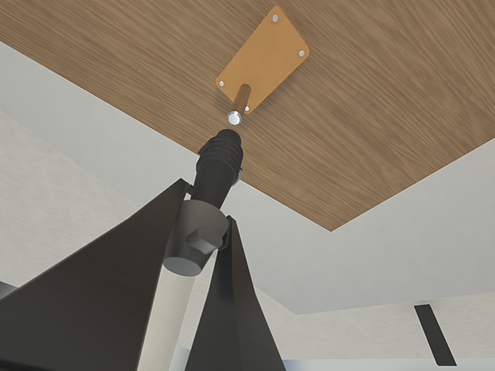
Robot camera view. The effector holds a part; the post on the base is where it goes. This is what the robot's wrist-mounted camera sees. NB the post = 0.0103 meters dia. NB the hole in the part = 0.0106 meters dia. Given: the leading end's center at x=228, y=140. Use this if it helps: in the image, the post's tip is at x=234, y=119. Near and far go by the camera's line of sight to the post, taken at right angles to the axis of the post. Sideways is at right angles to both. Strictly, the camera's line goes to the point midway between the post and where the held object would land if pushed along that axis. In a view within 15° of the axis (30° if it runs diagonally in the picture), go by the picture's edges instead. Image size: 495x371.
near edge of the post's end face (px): x=235, y=114
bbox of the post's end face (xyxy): [228, 114, 239, 124]
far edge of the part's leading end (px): x=224, y=150
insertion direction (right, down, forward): [0.12, -0.68, 0.72]
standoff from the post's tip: 25.0 mm
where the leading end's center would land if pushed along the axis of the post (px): x=235, y=121

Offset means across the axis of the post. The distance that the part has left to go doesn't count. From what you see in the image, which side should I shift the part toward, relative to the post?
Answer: The left

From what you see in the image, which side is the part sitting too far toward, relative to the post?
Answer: The right
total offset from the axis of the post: 2.0 mm
